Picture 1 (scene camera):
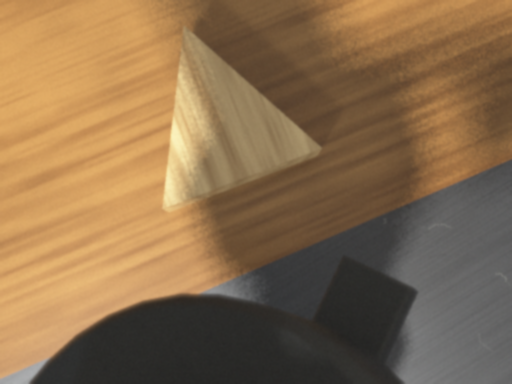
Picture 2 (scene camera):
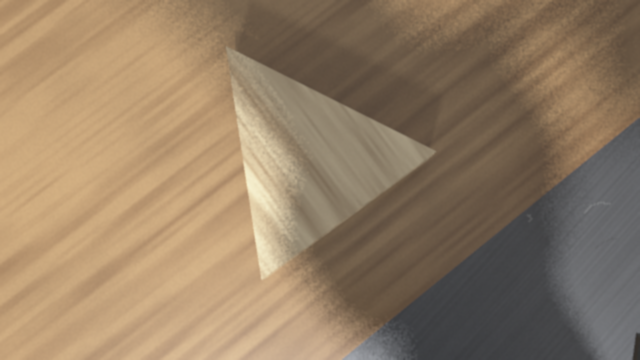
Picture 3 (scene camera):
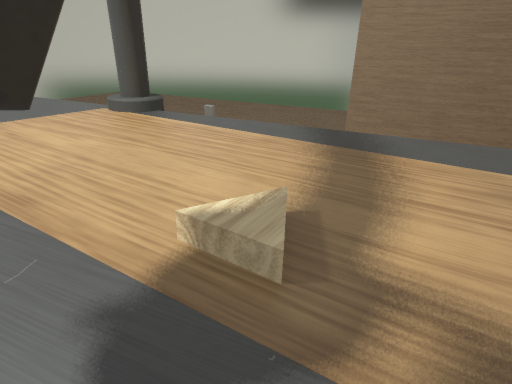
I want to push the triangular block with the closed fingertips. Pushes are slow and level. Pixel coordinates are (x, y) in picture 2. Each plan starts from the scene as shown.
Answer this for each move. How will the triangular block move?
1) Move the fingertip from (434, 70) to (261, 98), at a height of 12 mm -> It slides, and turns counterclockwise by about 25° (seen from above).
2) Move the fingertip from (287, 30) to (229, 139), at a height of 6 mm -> It slides, and turns counterclockwise by about 50° (seen from above).
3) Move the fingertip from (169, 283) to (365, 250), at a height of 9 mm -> It slides, and turns counterclockwise by about 50° (seen from above).
